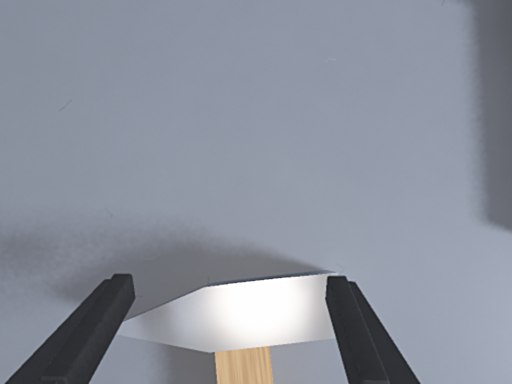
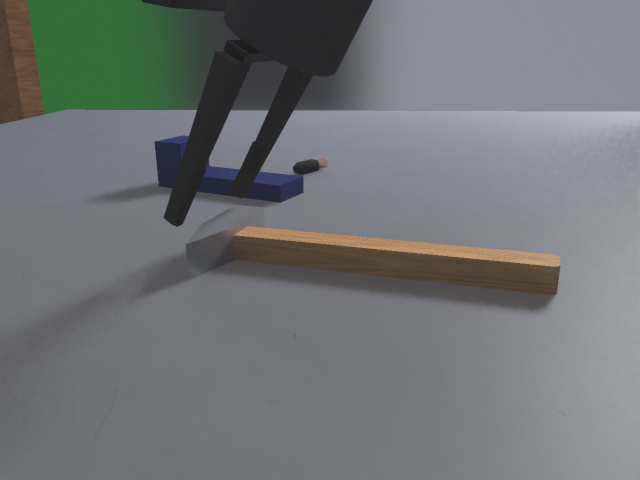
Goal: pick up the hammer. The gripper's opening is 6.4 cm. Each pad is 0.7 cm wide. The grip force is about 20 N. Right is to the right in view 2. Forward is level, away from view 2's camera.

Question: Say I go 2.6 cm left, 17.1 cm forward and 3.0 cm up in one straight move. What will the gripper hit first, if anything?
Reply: Nothing
